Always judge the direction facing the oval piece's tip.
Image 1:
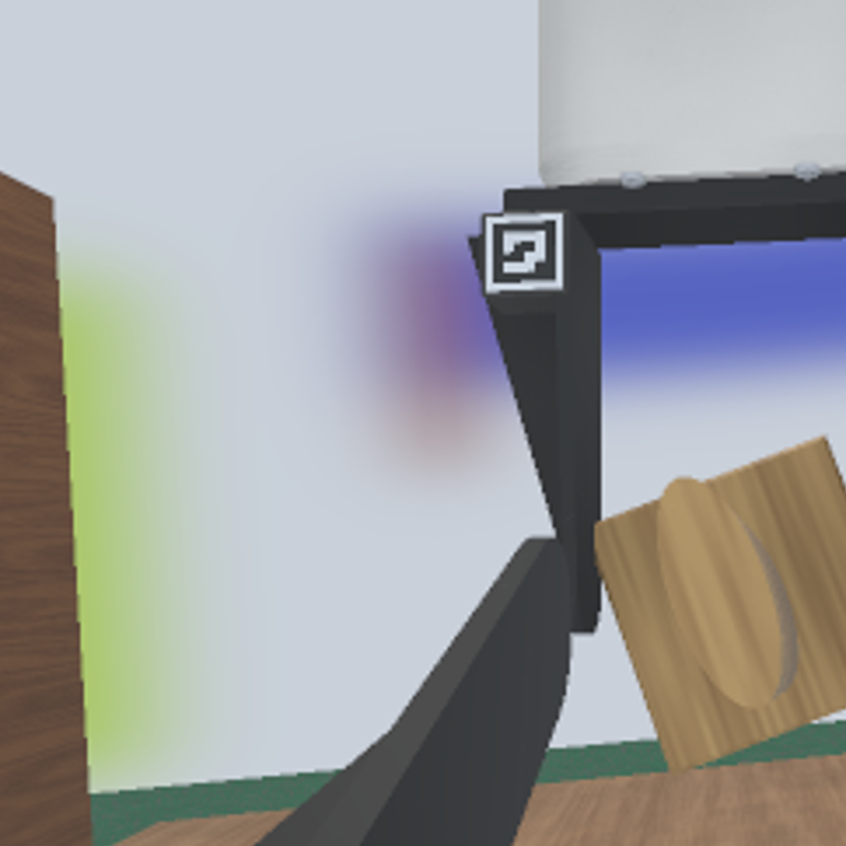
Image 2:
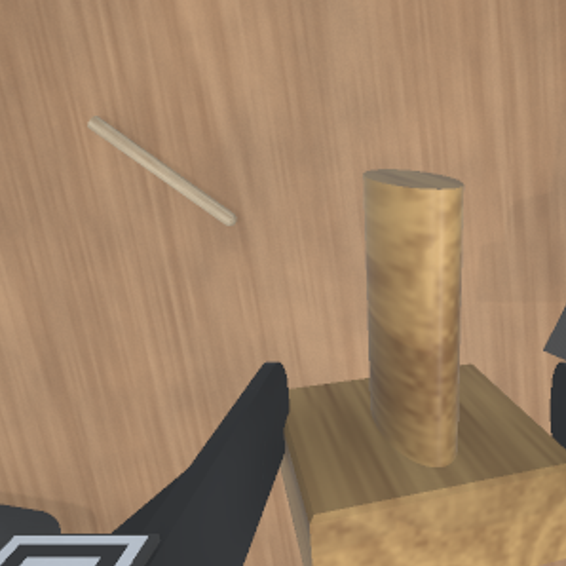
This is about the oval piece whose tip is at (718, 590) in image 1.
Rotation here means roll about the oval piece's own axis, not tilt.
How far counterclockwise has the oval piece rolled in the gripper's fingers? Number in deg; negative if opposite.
19
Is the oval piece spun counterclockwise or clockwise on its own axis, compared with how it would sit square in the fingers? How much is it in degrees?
Counterclockwise, 19°
